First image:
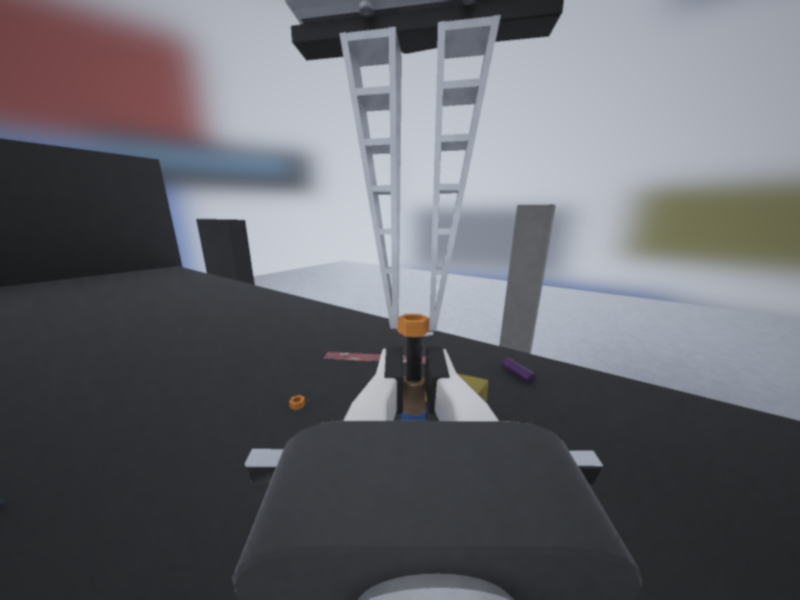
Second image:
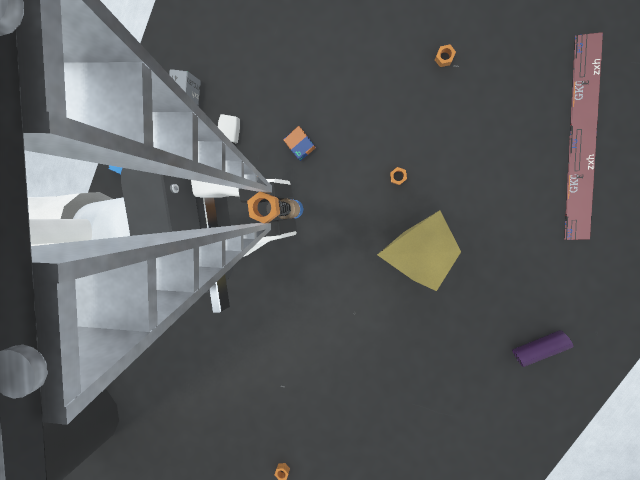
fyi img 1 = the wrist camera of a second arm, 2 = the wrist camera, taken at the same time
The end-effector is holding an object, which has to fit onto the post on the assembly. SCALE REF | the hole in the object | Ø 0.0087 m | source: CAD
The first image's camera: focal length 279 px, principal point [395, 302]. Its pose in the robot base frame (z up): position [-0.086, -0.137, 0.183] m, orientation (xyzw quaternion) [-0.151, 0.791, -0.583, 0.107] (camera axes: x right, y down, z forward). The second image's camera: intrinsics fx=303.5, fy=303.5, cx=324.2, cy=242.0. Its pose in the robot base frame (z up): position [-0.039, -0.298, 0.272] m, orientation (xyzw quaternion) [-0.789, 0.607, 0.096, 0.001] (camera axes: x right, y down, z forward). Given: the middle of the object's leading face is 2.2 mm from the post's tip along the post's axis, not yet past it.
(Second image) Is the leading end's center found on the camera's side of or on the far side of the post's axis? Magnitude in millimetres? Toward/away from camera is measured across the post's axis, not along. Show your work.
The second image: leading end at [266, 207], post at [273, 208]
The first image: leading end at [413, 331], post at [414, 334]
Let g be the gap along the axis, d the offset away from the second image's camera, and s the offset downward in the second image
s ≈ -0.3 mm
In the second image it looks 3.5 mm out along the axis: 0.26 g + 0.97 d = 3.5
In the first image it looks 1.0 mm out along the axis: 0.94 g - 0.35 d - 0.03 s = 1.0
Solving: g = 2.2 mm, d = 3.0 mm
=> 3.0 mm to the far side
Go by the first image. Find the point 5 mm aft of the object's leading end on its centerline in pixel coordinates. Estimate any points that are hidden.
[413, 321]
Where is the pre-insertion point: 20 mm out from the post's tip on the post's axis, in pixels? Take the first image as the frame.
[415, 292]
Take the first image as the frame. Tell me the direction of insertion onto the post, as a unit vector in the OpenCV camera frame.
[0.00, 0.97, 0.24]
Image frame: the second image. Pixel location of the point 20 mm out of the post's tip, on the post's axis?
[260, 208]
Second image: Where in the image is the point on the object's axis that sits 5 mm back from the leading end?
[263, 207]
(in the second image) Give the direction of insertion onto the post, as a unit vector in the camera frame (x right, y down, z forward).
[0.10, -0.10, 0.99]
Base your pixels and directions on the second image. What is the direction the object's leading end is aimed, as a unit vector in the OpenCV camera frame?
[0.10, -0.10, 0.99]
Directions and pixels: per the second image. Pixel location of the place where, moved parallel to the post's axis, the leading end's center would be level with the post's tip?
[267, 207]
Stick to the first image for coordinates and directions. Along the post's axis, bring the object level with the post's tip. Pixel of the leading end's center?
[413, 336]
